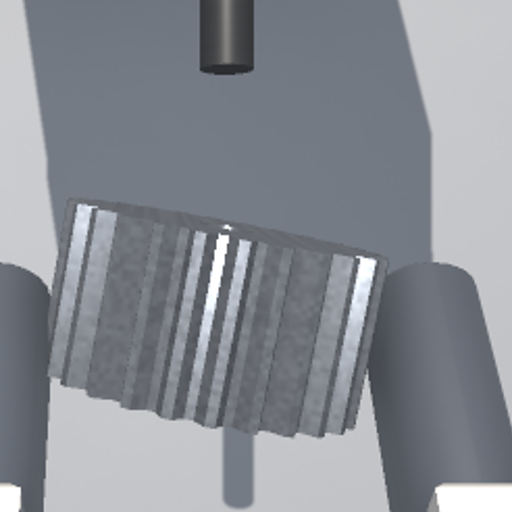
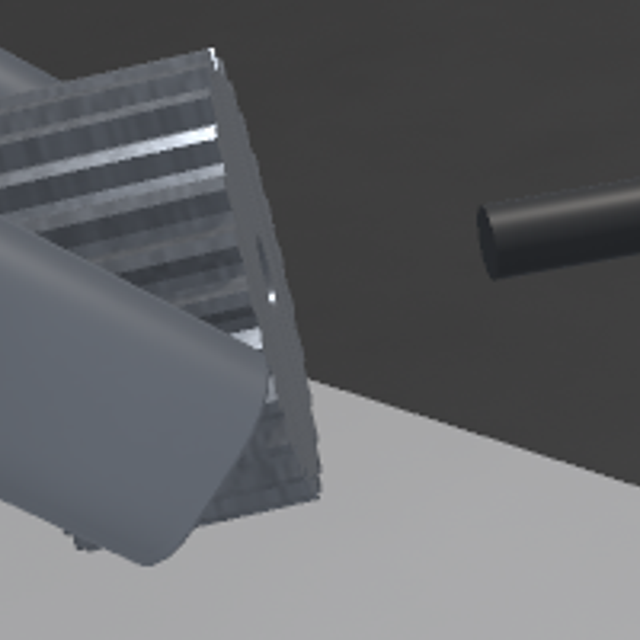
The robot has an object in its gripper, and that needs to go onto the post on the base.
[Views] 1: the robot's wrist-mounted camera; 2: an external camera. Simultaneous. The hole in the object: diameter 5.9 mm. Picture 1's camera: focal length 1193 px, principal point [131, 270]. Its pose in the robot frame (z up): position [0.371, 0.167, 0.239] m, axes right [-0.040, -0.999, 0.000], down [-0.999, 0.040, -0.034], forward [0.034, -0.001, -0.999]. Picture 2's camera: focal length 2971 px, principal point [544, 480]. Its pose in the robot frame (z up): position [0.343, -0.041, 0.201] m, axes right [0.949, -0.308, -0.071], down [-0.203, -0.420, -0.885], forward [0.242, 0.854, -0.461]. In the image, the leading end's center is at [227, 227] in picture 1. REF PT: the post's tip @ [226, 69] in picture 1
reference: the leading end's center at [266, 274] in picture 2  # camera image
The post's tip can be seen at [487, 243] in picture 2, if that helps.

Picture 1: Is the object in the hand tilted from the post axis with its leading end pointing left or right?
Right

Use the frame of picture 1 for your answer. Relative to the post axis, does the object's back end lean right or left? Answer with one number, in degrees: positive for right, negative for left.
-11

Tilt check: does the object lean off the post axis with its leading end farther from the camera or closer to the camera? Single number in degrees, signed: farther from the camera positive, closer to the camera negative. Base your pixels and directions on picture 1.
-7

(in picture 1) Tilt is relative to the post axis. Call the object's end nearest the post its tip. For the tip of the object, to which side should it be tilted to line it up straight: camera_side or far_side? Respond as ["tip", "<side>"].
["tip", "far_side"]

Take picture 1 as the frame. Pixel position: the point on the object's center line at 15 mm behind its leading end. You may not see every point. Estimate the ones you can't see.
[200, 367]

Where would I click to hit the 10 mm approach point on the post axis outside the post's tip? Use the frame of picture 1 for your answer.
[227, 164]

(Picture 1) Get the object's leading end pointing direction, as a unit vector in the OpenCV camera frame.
[0.18, -0.98, -0.10]

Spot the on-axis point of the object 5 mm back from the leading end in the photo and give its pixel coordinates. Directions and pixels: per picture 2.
[200, 290]

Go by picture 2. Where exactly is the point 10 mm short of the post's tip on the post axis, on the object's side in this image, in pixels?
[356, 266]

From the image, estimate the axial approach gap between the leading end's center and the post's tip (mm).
16.6 mm

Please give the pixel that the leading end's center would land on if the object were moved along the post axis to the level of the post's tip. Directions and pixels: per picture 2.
[486, 236]

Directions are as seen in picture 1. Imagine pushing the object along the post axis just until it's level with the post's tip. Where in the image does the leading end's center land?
[226, 68]
